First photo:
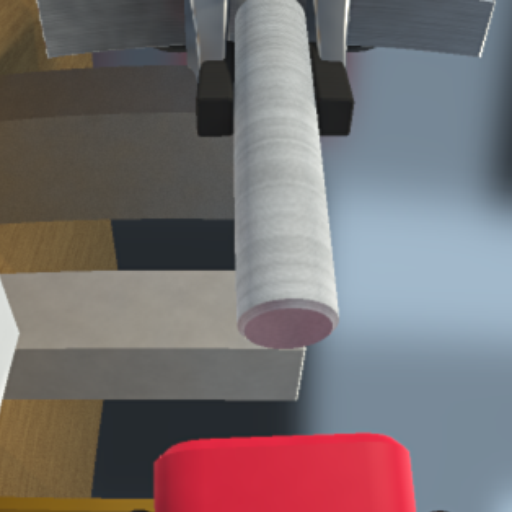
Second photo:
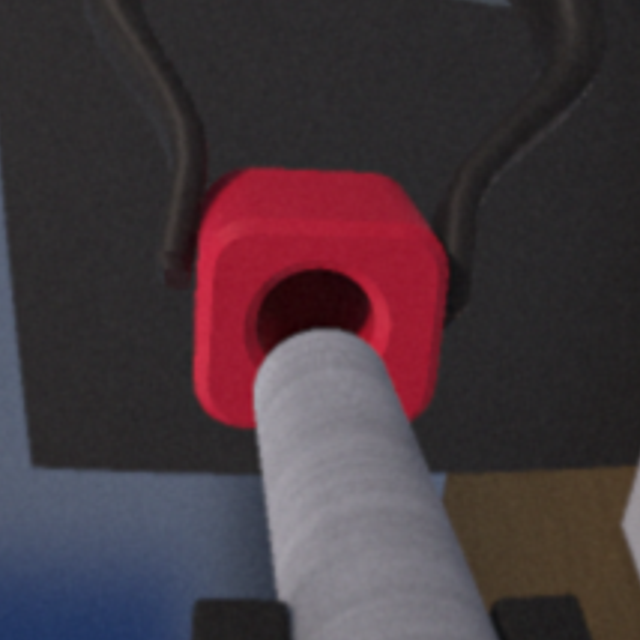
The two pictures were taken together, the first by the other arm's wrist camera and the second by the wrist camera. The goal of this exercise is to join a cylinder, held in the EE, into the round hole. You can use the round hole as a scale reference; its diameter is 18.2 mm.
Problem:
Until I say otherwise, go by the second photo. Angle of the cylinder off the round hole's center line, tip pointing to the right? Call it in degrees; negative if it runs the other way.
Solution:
-1

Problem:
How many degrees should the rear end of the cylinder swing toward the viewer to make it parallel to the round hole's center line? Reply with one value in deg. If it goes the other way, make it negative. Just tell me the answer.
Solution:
-1

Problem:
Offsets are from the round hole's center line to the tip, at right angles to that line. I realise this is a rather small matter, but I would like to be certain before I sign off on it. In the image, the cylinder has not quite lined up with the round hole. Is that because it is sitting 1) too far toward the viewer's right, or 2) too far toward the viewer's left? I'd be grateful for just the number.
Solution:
2
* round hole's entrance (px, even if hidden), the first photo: (284, 465)
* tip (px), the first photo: (288, 329)
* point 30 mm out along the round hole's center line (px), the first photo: (276, 301)
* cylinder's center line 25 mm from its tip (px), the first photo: (281, 214)
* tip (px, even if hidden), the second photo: (321, 389)
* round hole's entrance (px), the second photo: (317, 329)
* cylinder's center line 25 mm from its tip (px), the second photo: (345, 481)
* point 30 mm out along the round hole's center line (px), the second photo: (340, 418)
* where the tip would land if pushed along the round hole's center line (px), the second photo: (305, 323)
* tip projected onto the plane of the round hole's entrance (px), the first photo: (296, 462)
